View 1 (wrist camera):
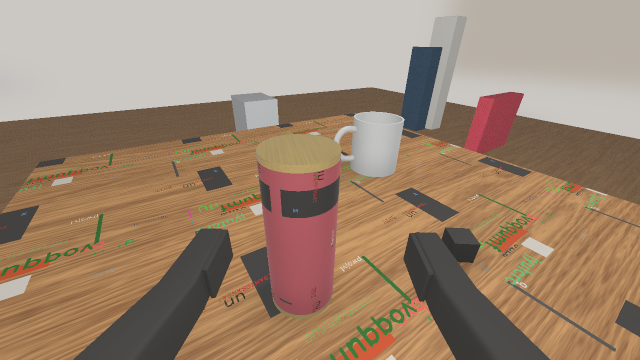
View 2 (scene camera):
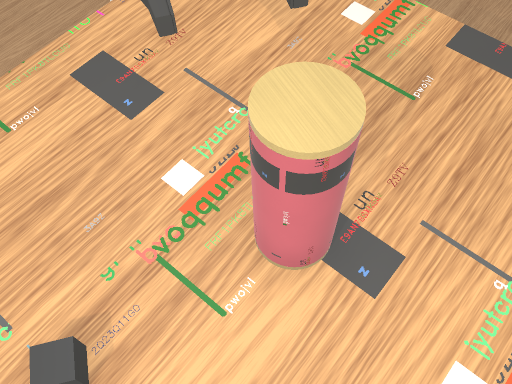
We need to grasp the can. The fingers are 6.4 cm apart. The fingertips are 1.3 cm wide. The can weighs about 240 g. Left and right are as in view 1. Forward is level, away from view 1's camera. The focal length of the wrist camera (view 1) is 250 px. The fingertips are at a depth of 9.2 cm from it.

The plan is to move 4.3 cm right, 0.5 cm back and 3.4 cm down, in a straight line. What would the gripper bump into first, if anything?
Nothing
